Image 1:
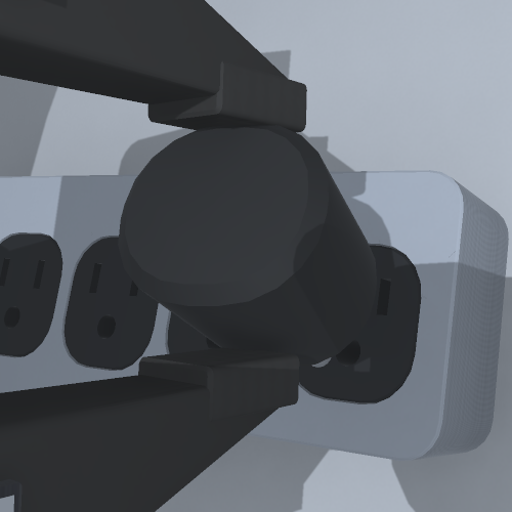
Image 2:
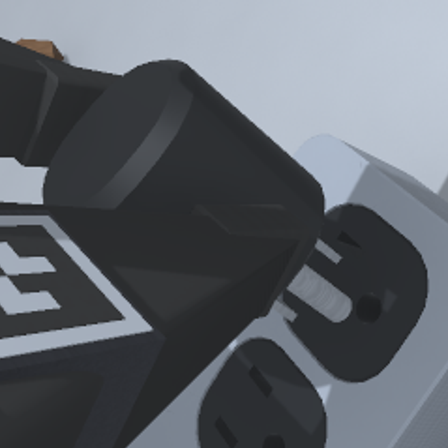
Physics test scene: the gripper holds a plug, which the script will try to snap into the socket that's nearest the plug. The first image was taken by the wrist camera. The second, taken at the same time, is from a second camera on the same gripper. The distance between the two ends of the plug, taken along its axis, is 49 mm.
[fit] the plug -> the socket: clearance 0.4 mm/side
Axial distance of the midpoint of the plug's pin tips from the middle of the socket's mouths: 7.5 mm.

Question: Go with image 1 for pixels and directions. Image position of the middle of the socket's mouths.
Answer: x=351, y=320
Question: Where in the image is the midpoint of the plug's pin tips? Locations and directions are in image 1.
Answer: x=323, y=324
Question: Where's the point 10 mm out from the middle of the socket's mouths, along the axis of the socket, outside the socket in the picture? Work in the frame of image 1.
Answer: x=325, y=315
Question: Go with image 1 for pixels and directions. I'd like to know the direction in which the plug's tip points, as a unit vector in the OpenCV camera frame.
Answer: [0.17, 0.44, 0.88]
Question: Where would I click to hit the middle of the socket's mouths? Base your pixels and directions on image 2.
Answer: x=348, y=289
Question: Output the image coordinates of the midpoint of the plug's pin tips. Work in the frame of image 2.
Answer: x=324, y=295
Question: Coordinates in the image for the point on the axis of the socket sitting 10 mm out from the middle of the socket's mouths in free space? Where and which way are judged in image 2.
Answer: x=314, y=280
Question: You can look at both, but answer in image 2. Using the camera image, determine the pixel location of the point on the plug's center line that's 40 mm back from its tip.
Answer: x=154, y=169
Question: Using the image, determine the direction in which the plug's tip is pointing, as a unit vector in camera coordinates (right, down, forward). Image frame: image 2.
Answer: [0.59, 0.55, 0.59]
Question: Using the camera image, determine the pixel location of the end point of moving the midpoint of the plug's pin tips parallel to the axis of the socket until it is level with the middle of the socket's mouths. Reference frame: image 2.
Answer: x=349, y=300
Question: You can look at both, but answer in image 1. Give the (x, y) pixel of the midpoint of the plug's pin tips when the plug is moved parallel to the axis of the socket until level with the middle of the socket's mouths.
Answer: x=344, y=328
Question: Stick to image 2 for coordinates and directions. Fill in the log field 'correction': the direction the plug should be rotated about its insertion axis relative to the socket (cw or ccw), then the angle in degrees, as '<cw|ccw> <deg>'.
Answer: cw 7
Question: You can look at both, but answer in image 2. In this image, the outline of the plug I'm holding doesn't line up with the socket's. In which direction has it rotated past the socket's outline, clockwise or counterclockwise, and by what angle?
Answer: Counterclockwise, 7°.
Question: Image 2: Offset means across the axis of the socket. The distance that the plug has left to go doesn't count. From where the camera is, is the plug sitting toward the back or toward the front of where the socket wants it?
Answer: front
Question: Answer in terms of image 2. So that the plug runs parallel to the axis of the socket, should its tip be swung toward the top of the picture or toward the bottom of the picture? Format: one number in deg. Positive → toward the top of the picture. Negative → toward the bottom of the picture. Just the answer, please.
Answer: 17
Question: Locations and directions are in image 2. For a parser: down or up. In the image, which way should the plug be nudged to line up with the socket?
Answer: up
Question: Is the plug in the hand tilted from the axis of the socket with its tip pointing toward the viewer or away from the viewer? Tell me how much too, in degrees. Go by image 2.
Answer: Toward, 7°
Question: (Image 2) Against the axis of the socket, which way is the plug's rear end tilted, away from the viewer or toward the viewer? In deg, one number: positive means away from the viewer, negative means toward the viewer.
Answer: 7
